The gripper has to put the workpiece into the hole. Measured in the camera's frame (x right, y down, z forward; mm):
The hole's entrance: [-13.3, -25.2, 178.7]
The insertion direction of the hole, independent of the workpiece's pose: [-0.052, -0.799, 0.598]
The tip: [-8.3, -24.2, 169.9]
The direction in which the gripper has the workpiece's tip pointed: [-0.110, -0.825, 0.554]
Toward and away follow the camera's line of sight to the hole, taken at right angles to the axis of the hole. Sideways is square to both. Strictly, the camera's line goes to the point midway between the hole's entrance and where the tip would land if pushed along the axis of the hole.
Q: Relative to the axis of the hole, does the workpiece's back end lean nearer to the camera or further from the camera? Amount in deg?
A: 3° further
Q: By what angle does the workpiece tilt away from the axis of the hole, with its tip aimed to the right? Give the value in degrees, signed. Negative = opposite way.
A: -3
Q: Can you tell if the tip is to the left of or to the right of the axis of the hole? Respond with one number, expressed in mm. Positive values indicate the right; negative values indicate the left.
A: 4.4
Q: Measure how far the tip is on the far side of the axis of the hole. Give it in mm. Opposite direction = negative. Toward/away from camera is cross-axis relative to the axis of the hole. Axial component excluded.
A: -6.6
